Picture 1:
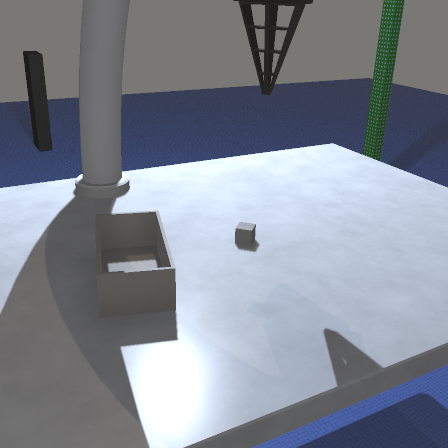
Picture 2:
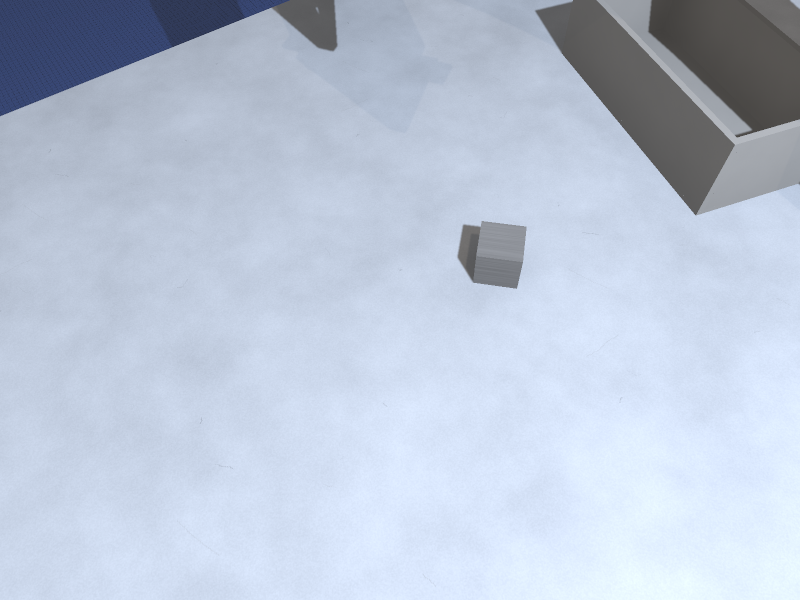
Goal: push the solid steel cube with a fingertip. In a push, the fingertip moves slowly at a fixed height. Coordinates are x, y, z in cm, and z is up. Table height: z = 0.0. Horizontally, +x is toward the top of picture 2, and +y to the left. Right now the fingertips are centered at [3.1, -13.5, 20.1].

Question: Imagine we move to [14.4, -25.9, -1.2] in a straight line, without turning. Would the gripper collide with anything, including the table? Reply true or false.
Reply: true
